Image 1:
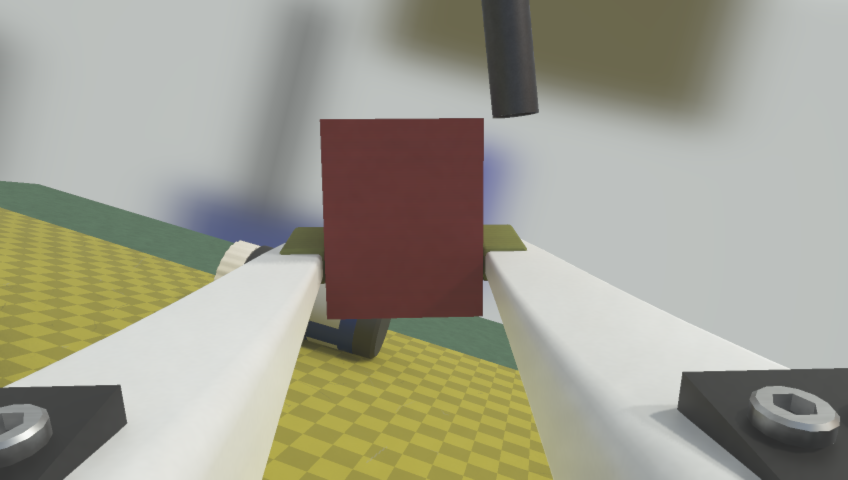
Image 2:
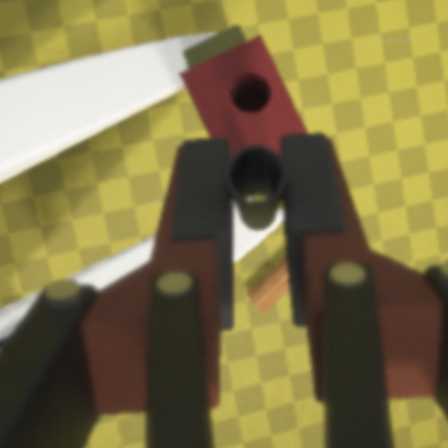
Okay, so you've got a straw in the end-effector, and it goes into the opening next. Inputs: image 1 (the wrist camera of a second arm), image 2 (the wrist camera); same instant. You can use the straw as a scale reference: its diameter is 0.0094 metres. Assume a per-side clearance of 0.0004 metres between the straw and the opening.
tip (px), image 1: (515, 115)
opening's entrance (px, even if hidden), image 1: (383, 122)
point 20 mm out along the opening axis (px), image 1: (381, 27)
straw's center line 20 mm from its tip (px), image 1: (506, 13)
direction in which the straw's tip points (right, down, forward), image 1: [0.11, 0.99, 0.11]
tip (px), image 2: (258, 212)
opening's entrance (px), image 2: (250, 93)
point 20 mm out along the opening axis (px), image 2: (250, 82)
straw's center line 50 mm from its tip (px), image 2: (257, 190)
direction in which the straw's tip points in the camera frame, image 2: [-0.01, 0.17, 0.98]
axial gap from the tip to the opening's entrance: 0.6 mm
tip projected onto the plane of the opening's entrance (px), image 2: (258, 212)
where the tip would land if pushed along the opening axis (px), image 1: (515, 118)
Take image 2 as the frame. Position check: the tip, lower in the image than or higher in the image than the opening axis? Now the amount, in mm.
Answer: lower, 29.1 mm
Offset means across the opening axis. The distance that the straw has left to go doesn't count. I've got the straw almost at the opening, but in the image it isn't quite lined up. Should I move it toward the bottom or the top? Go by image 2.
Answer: top
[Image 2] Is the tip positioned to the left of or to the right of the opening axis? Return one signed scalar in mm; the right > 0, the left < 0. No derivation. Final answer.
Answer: 1.8
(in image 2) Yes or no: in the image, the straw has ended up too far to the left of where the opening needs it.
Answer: No
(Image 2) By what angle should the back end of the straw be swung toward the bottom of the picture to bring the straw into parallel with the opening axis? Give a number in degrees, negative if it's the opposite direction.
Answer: 6
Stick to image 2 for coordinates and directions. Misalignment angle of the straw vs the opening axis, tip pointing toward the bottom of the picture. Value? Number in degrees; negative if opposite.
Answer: 6
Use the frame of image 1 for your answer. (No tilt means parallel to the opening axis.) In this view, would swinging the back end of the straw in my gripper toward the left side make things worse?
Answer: Yes
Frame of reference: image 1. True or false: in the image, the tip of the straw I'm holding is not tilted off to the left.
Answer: True
